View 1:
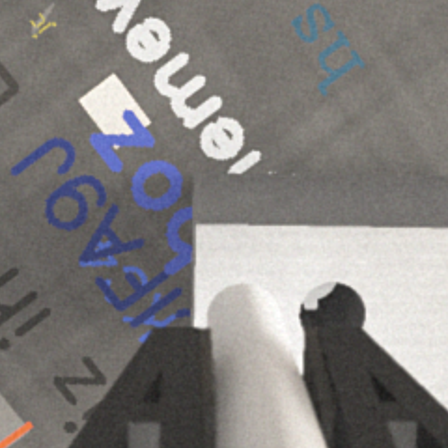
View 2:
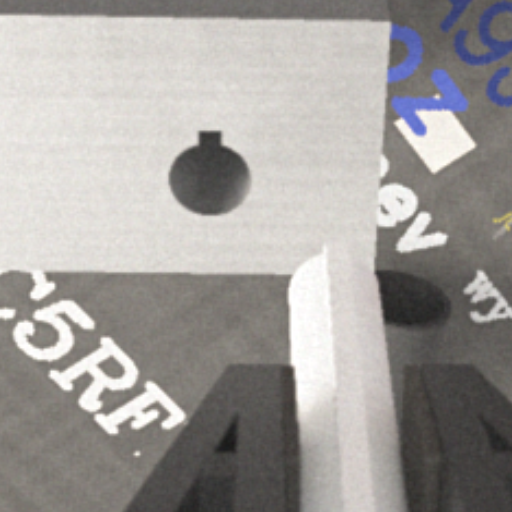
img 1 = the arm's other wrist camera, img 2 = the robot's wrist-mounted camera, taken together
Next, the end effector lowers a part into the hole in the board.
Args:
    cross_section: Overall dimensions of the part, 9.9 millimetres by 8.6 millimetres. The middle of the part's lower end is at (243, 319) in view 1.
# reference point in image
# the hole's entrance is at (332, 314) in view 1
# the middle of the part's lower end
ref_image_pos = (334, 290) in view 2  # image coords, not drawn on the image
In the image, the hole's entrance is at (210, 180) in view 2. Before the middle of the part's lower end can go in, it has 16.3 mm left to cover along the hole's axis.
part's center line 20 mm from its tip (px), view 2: (344, 418)

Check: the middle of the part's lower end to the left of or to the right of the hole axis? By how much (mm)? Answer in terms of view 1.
12.5 mm left

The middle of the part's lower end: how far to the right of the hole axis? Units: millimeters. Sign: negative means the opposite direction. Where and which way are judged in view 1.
-12.5

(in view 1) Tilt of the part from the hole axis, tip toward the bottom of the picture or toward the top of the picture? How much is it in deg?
0°
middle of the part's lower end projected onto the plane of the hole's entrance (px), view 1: (236, 288)

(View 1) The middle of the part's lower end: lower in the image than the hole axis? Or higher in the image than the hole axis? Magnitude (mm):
3.5 mm higher

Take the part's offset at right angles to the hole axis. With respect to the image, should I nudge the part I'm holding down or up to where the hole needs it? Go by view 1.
down
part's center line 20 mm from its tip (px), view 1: (252, 368)
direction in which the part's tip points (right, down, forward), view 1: [-0.01, -0.19, 0.98]
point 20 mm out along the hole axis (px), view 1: (354, 356)
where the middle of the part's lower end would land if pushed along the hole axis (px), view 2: (327, 208)
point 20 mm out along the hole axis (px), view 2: (202, 280)

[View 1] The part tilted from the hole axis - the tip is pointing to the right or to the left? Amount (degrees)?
0°
